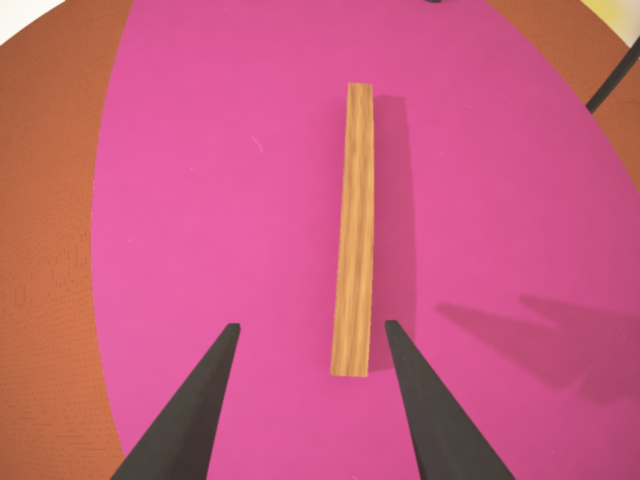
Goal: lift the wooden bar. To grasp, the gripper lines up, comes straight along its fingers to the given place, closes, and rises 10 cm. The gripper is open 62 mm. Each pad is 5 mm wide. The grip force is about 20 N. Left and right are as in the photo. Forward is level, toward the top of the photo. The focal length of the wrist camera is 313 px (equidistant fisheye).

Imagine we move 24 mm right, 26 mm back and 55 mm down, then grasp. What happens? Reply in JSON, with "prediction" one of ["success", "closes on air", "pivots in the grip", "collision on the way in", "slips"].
{"prediction": "closes on air"}

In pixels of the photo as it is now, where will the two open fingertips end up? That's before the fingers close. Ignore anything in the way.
(302, 378) and (405, 372)

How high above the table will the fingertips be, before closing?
35 mm
